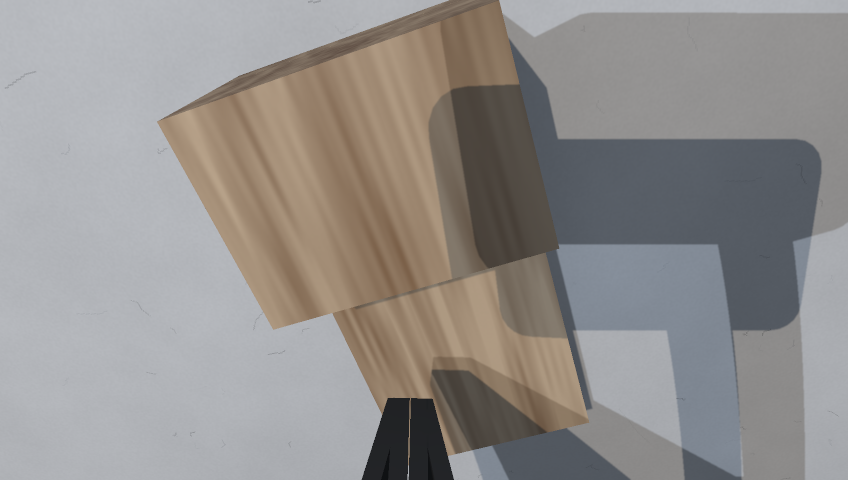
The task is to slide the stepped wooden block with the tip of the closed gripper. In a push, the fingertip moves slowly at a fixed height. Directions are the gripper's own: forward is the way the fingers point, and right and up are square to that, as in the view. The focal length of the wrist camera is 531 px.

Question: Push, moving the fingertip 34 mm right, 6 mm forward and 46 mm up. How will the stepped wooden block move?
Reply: It slides along with almost no turn.
